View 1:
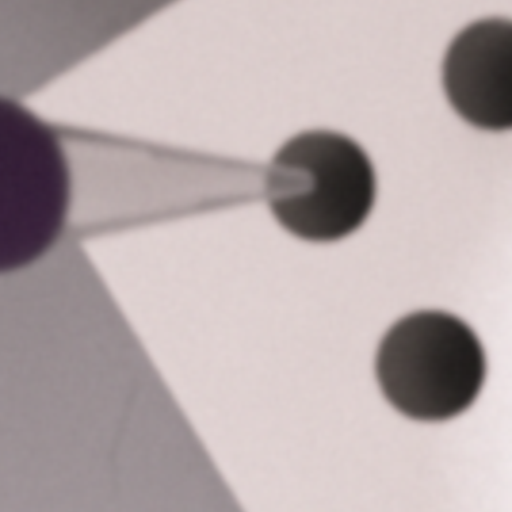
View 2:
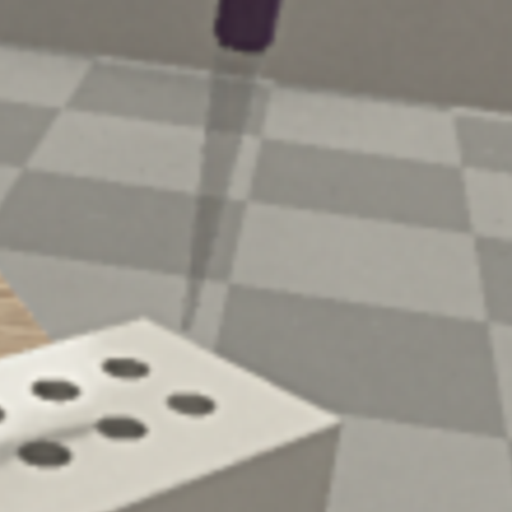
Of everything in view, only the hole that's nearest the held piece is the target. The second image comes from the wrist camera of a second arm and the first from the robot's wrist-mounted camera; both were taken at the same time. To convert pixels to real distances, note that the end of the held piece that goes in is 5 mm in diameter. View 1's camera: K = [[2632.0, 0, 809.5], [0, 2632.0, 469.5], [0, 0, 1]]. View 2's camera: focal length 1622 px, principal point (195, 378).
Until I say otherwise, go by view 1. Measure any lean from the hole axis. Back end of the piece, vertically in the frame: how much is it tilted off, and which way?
4.1°, down
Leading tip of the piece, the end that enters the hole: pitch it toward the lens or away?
Away
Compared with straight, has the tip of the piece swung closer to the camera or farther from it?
closer
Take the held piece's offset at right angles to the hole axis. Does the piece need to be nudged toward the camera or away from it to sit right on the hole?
Away from it
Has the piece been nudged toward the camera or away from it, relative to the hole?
Toward it
